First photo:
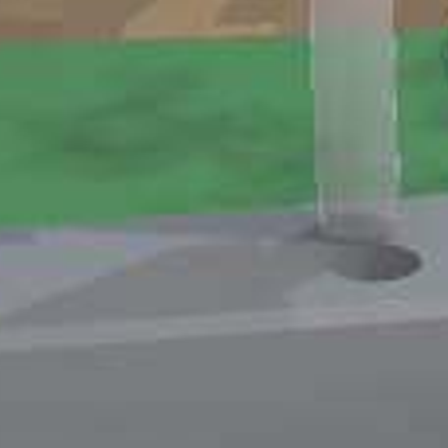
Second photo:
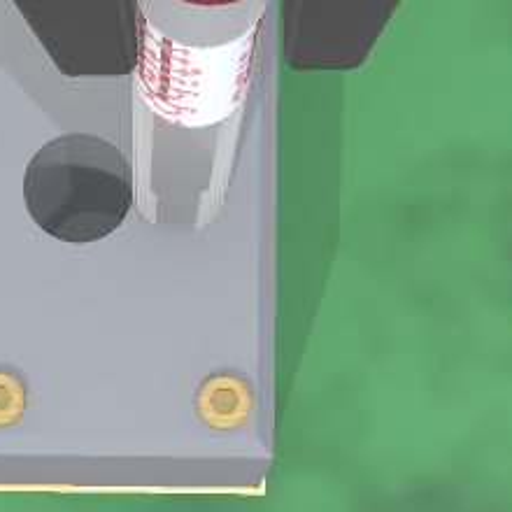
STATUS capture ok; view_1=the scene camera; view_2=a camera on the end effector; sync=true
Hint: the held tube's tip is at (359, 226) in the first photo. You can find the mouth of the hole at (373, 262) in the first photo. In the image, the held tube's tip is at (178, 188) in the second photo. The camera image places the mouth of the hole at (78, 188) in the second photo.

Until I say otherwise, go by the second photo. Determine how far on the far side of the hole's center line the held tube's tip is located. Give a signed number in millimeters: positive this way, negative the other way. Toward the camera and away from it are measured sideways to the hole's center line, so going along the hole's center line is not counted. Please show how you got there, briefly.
The second photo: tip at (178, 188), hole at (78, 188)
The first photo: tip at (359, 226), hole at (373, 262)
Let g be the gap along the axis, d the offset away from the second photo's camera, and s the offset to the right in the second photo
s ≈ 10.7 mm
In the second photo it looks -2.3 mm out along the axis: 0.29 g + 0.95 d - 0.1 s = -2.3
In the first photo it looks 4.6 mm out along the axis: 0.92 g - 0.11 d + 0.39 s = 4.6
Solving: g = 0.3 mm, d = -1.4 mm
Answer: -1.4
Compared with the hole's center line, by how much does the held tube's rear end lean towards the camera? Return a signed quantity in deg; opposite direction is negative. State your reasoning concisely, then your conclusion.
If it were straight, the held tube would be seen about 16° from end-on
It's seen about 17° from end-on
Its rear end leans 17 - 16 = 1° further from the camera, so its tip points nearer to the camera
Answer: -1
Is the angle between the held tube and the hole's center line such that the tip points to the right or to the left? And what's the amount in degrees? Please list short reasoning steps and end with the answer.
Tip at (178, 188)
30 mm back along its center line: (190, 83)
If it were straight, that would be at (178, 89)
The difference has a component of 12.9 px to the right
At about 11.36 px/mm, that's 12.9 / 11.36 = 1.1 mm
Its rear end leans asin(1.1 / 30) = 2° that way, so its tip points to the left
Answer: 2° left
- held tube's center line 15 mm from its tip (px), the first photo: (355, 113)
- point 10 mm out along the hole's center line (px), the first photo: (372, 187)
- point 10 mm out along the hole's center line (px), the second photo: (71, 159)
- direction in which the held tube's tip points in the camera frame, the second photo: [-0.05, 0.03, 1.00]
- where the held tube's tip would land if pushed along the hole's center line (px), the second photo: (178, 189)
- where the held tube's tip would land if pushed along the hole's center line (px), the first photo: (359, 228)
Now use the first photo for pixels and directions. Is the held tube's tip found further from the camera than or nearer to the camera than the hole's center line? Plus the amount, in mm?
10.6 mm further
